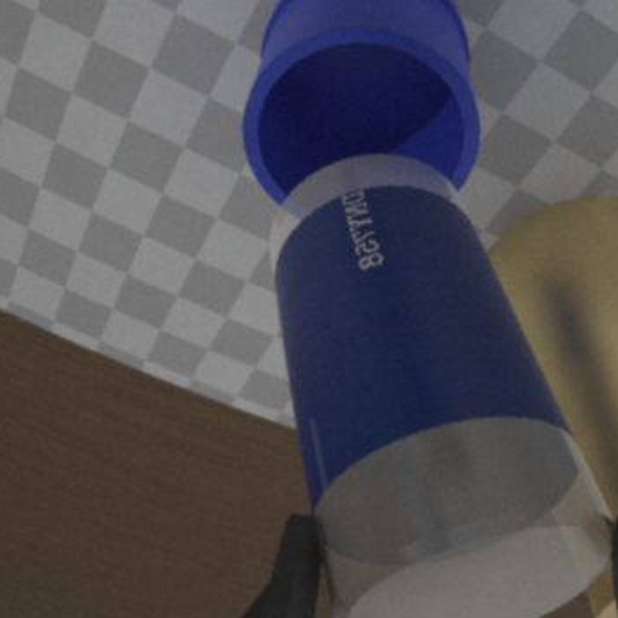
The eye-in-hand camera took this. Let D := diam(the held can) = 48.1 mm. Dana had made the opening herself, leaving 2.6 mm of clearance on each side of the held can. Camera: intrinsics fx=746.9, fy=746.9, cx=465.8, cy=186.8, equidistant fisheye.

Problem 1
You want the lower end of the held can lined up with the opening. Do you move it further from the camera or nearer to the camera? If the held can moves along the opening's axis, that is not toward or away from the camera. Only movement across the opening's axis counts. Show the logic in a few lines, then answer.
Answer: Leading end at (367, 233), opening at (360, 139)
Gap along the axis ≈ 20.5 mm
Pushed straight in, it lands at (368, 187)
Its miss has a component of 47.3 px further from the camera
Scale that way ≈ 3.27 px/mm
Offset = 47.3 / 3.27 = 14.5 mm
Final answer: Nearer
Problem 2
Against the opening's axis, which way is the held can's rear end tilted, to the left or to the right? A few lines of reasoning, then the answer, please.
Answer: Leading end at (367, 233)
50 mm back along its center line: (415, 391)
If it were straight, that would be at (366, 388)
The difference has a component of 49.5 px to the right
At about 5.15 px/mm, that's 49.5 / 5.15 = 9.6 mm
Its rear end leans asin(9.6 / 50) = 11° that way, so its leading end points to the left
Final answer: Right
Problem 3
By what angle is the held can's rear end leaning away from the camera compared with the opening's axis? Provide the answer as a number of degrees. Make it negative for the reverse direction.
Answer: 2
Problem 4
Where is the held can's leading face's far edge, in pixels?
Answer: (365, 298)
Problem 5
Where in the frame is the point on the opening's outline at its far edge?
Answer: (358, 223)
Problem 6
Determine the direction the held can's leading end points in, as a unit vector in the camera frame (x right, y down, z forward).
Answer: [-0.28, -0.57, 0.77]
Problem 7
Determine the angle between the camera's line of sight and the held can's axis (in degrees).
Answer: 40°
